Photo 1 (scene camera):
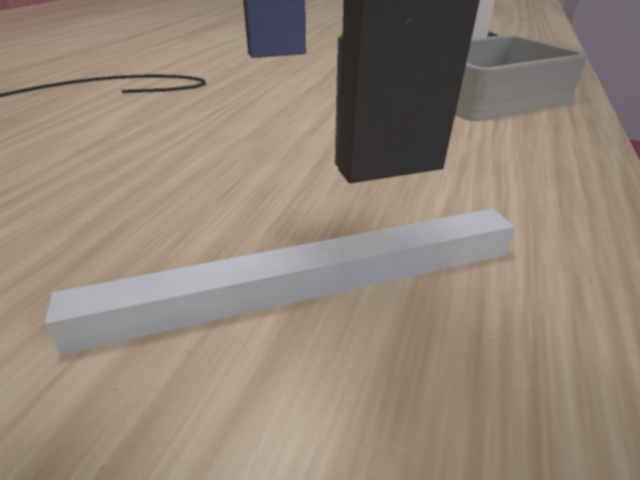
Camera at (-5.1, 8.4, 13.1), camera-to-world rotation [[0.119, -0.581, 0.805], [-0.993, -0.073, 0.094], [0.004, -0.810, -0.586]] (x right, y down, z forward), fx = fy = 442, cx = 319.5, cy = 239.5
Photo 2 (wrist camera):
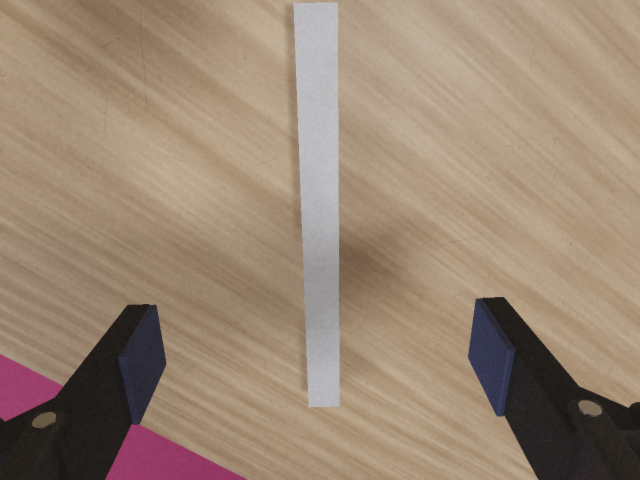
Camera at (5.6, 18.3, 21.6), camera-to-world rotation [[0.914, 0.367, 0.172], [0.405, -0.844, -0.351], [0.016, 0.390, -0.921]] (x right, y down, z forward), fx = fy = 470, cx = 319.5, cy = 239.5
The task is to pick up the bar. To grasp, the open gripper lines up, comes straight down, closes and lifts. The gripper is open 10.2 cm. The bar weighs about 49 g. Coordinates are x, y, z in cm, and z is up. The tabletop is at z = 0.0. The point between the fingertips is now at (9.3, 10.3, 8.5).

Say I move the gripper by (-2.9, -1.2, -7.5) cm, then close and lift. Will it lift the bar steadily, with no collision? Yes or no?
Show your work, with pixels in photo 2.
Open fingertips: (143, 242) and (357, 238)
Their height above the table: 1.0 cm
Way in: clear.
The fingers overlap it by 0.7 cm from their tips.
Width at the pads: 1.6 cm
Once gripped, the pads press on it head-on.
Weight: about 49 g
Center of mass: (320, 233), 0.2 cm horizontally from the middle of where it's gripped
The pads can hold that.
Answer: Yes

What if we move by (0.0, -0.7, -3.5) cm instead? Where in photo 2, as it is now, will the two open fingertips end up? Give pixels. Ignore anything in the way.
(182, 298) and (435, 293)

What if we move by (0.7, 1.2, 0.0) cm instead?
(194, 313) and (508, 307)

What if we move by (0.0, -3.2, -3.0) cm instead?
(161, 352) and (408, 347)
